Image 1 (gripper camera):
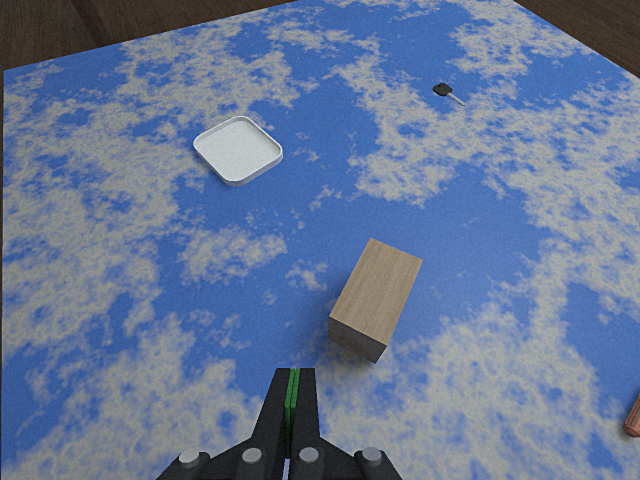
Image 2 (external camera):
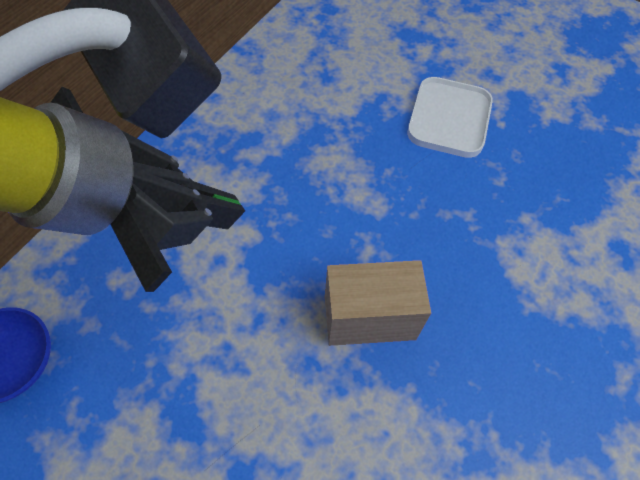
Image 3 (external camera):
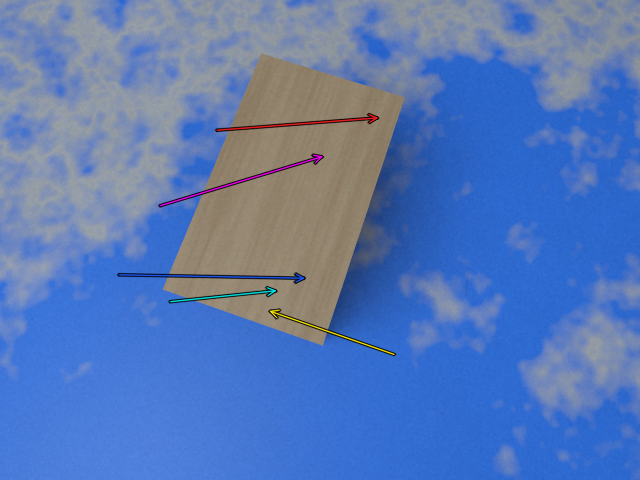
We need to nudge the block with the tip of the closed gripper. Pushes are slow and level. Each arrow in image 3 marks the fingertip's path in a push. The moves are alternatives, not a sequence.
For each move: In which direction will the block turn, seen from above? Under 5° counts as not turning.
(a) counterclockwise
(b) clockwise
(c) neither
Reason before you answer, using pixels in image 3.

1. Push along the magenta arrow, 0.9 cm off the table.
Center of mass: (295, 217)
Path: (160, 205) to (321, 156)
Looking along the push, its line passes 3.1 cm left of the center of mass.
Pushing on the left turns it clockwise.
Answer: b

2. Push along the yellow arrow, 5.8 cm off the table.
Center of mass: (295, 217)
Path: (394, 354) to (270, 311)
Looking along the push, its line passes 3.8 cm left of the center of mass.
Pushing on the left turns it clockwise.
Answer: b
